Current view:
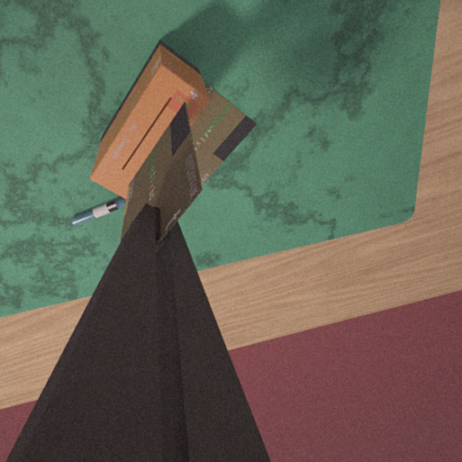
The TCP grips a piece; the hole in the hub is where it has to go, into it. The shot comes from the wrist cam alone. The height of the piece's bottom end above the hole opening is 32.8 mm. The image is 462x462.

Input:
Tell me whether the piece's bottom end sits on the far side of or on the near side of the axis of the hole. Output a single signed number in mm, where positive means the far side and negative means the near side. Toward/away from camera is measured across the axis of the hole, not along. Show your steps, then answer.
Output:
Leading end at (155, 146), hole at (145, 135)
Gap along the axis ≈ 32.8 mm
Pushed straight in, it lands at (155, 124)
Its miss has a component of 11.9 px to the near side
Scale that way ≈ 1.61 px/mm
Offset = 11.9 / 1.61 = 7.4 mm
Answer: -7.4

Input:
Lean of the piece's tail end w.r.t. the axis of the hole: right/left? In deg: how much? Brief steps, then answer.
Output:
Leading end at (155, 146)
50 mm back along its center line: (153, 194)
If it were straight, that would be at (155, 194)
The difference has a component of 1.6 px left
At about 2.43 px/mm, that's 1.6 / 2.43 = 0.7 mm
Its tail end leans asin(0.7 / 50) = 1° that way, so its leading end points right
Answer: Left, 1 deg

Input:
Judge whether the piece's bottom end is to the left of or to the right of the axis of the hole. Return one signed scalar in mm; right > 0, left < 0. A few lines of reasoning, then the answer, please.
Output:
Leading end at (155, 146), hole at (145, 135)
Gap along the axis ≈ 32.8 mm
Pushed straight in, it lands at (155, 124)
Its miss has a component of 9.7 px right
Scale that way ≈ 1.66 px/mm
Offset = 9.7 / 1.66 = 5.8 mm
Answer: 5.8

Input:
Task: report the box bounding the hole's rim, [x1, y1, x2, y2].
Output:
[122, 98, 171, 169]

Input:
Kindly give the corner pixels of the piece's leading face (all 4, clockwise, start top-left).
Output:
(182, 103), (184, 104), (131, 183), (129, 182)

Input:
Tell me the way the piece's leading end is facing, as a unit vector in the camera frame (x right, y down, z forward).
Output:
[0.01, -0.59, 0.81]

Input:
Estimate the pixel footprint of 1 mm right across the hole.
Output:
1.6

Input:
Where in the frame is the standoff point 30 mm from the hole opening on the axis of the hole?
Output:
(144, 156)

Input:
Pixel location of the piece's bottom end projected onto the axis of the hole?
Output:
(143, 158)
